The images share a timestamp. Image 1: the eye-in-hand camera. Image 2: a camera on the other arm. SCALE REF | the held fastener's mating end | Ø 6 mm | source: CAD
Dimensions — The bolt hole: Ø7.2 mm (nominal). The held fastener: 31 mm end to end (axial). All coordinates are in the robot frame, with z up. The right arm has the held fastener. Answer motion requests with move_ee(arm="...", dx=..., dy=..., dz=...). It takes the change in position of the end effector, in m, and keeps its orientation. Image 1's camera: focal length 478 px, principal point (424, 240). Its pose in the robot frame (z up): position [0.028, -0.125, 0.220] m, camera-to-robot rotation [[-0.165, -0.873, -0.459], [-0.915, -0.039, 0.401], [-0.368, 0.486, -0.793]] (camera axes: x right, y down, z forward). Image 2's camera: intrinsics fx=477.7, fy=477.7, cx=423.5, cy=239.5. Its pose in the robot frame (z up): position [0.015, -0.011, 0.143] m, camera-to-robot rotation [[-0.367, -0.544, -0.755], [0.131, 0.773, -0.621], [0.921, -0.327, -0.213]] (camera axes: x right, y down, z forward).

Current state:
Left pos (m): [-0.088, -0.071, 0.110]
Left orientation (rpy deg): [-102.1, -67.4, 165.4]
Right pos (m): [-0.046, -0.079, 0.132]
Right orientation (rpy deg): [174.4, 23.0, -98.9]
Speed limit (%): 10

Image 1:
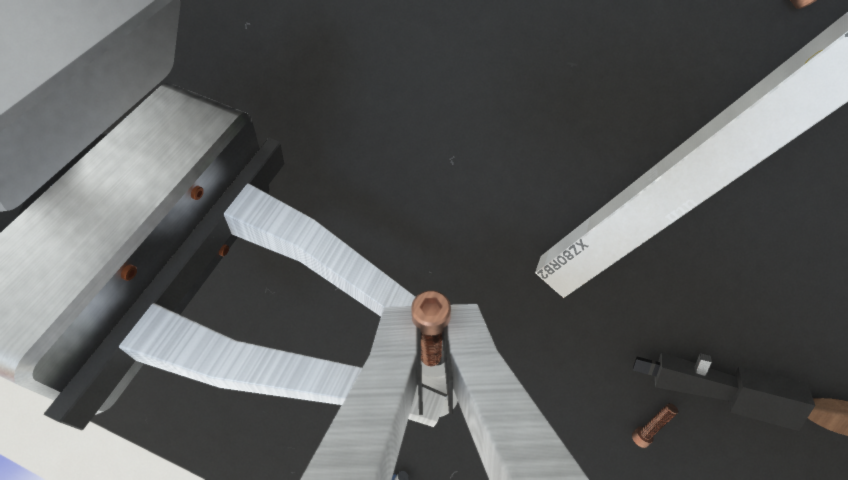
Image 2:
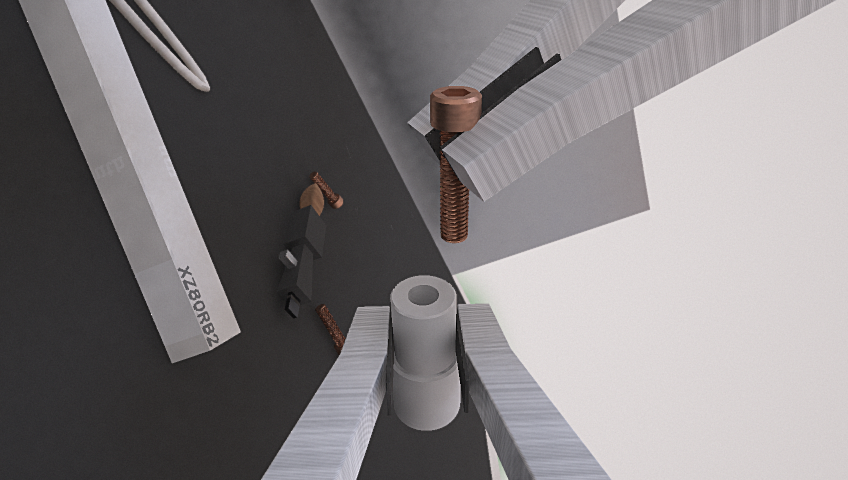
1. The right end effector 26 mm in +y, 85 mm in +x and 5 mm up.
move_ee(arm="right", dx=0.085, dy=0.026, dz=0.005)

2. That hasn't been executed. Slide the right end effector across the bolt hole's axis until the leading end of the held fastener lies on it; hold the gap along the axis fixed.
move_ee(arm="right", dx=0.003, dy=0.000, dz=-0.006)
